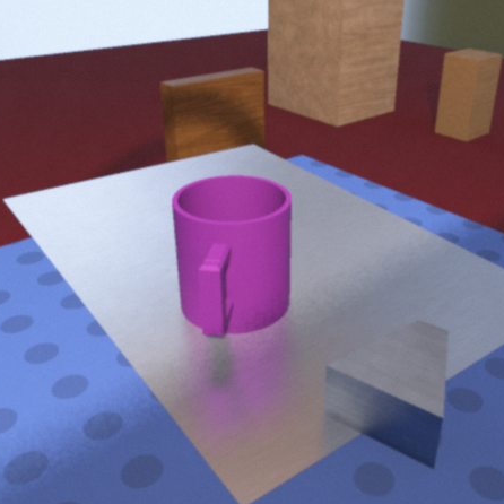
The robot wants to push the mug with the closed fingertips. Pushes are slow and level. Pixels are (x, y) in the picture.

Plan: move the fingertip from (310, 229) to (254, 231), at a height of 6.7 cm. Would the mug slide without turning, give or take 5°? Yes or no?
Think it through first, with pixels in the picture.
In the picture, it goes mostly left.
The center of mass is at (232, 264). Projected to the push's height, it's at (230, 215).
The push's line passes below the center of mass.
Pushing left, below the center of mass, turns it clockwise.
Answer: No
